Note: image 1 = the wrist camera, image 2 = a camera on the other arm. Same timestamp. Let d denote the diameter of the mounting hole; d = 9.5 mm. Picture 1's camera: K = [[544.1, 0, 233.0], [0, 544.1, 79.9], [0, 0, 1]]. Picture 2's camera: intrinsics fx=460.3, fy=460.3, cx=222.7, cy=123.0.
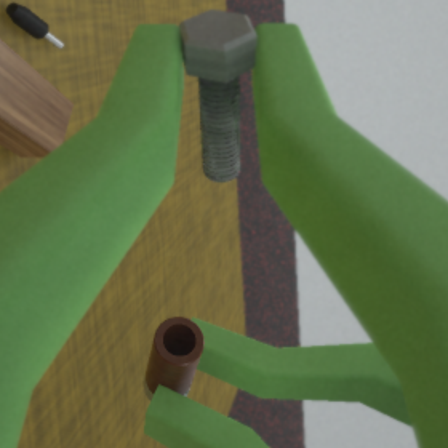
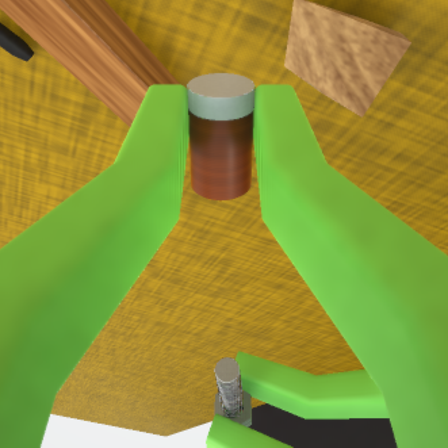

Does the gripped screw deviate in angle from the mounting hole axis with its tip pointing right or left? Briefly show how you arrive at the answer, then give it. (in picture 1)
Tip at [221, 170]
30 mm back along its center line: [217, 48]
If it were straight, that would be at [254, 51]
The difference has a component of 36.0 px left
At about 5.6 px/mm, that's 36.0 / 5.6 = 6.4 mm
Its back end leans asin(6.4 / 30) = 12° that way, so its tip points right
Answer: Right

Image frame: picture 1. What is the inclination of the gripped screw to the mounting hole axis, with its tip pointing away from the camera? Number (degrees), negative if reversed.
2

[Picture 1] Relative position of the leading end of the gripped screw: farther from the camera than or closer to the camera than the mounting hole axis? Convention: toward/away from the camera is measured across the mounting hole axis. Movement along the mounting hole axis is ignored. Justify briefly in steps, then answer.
Picture 1: tip at [221, 170], mounting hole at [179, 339]
Picture 2: tip at [227, 369], mounting hole at [221, 183]
Let g be the gap along the axis, d the offset away from picture 1's camera, and s the offset to the right in picture 1
s ≈ -1.6 mm
In picture 1 it looks 32.9 mm out along the axis: 0.5 g + 0.87 d + 0.01 s = 32.9
In picture 2 it looks 56.7 mm out along the axis: 0.83 g - 0.1 d + 0.55 s = 56.7
Solving: g = 69.1 mm, d = -1.9 mm
Answer: Closer

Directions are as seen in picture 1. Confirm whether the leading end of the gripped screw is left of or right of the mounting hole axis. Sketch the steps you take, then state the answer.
Tip at [221, 170], mounting hole at [179, 339]
Gap along the axis ≈ 69.0 mm
Pushed straight in, it lands at [172, 343]
Its miss has a component of 5.6 px left
Scale that way ≈ 3.55 px/mm
Offset = 5.6 / 3.55 = 1.6 mm
Answer: Left
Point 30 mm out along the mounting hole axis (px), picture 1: [198, 276]
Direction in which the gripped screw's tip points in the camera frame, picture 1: [0.01, 0.82, 0.58]
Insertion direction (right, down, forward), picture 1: [-0.21, 0.80, 0.56]
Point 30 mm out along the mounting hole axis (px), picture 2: [221, 277]
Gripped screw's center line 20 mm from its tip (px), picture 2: [231, 396]
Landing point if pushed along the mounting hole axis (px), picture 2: [228, 180]
